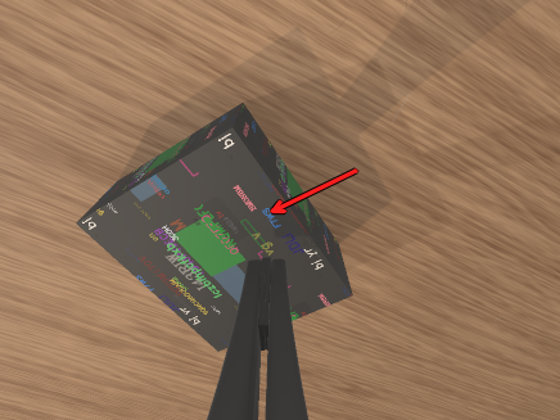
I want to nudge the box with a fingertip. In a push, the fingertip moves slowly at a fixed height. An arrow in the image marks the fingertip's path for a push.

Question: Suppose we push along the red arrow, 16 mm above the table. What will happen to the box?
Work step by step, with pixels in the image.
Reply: The push goes from (355, 170) to (273, 211).
In the image, it goes mostly left.
The center of mass is at (229, 235). Projected to the push's height, it's at (230, 231).
The push's line passes through the center of mass.
Pushing left, through the center of mass, slides it with almost no turn.
Answer: It slides along with almost no turn.
